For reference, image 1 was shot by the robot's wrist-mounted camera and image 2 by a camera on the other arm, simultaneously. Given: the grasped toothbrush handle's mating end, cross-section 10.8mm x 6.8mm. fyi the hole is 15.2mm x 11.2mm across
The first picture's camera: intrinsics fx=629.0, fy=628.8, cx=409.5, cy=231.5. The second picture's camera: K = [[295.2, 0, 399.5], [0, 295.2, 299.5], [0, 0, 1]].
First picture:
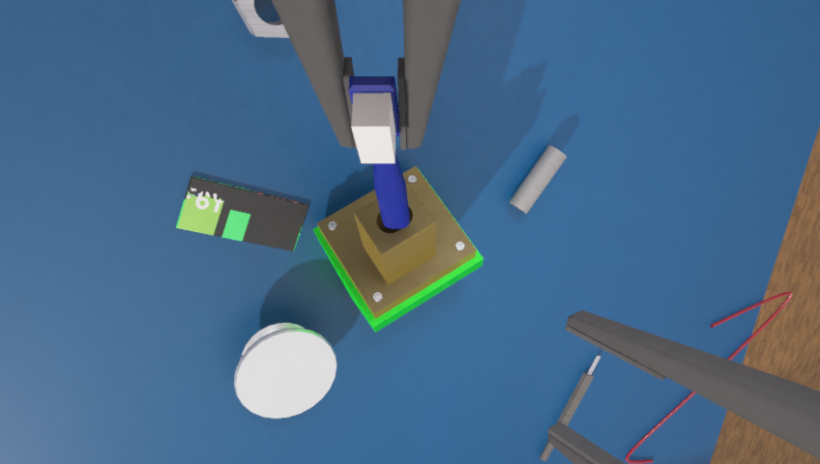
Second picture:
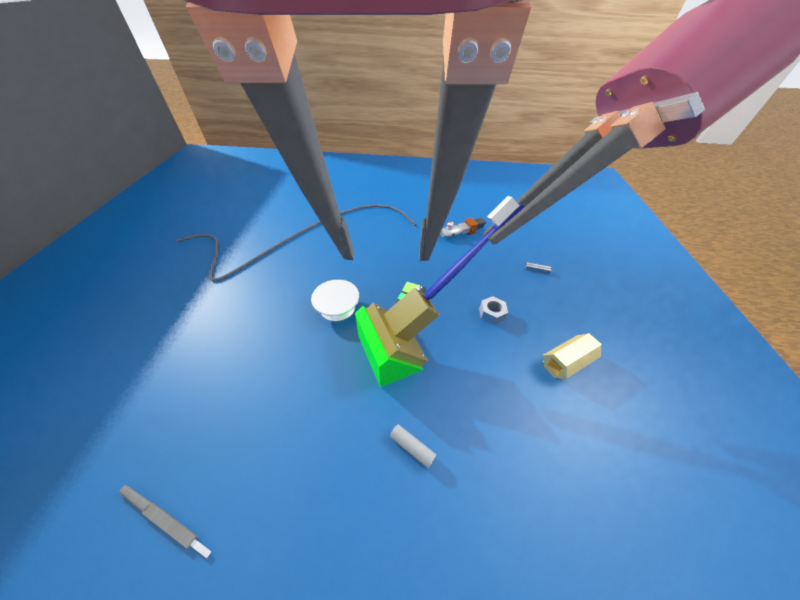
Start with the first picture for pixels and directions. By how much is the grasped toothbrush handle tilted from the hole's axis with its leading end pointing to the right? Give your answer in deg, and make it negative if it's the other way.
1

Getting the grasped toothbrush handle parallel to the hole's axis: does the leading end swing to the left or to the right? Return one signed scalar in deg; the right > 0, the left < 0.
-1

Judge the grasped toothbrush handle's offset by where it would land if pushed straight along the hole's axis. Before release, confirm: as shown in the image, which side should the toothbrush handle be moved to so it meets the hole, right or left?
Left

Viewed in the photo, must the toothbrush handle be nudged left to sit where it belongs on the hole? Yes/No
Yes

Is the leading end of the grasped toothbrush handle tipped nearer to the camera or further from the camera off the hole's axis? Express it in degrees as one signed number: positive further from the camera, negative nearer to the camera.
4

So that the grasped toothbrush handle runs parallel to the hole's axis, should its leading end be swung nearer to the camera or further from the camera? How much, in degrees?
nearer, 4°

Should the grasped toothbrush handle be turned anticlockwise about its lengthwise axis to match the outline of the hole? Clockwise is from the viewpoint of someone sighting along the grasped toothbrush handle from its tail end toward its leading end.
yes

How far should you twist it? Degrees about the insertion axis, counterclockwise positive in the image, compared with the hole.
+34

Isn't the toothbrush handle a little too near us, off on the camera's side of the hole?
Yes

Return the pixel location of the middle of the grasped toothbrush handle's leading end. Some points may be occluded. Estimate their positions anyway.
(397, 223)

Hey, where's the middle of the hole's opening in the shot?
(394, 217)

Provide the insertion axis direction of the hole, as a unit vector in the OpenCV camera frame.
[0.04, 0.38, 0.93]

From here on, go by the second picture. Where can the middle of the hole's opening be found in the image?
(427, 301)

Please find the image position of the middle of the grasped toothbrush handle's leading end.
(426, 297)

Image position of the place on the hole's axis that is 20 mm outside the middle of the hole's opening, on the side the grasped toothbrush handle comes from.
(444, 286)

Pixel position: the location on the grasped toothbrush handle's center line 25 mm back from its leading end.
(446, 277)

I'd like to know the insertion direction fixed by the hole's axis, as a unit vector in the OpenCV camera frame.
[-0.72, 0.64, 0.25]

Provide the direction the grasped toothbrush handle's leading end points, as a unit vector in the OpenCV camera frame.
[-0.67, 0.69, 0.27]

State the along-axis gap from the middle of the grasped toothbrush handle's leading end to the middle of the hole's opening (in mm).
2 mm

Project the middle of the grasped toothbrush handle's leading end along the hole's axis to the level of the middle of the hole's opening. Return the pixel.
(425, 299)

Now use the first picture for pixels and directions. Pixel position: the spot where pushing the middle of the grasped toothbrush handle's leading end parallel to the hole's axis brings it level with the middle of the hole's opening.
(397, 225)
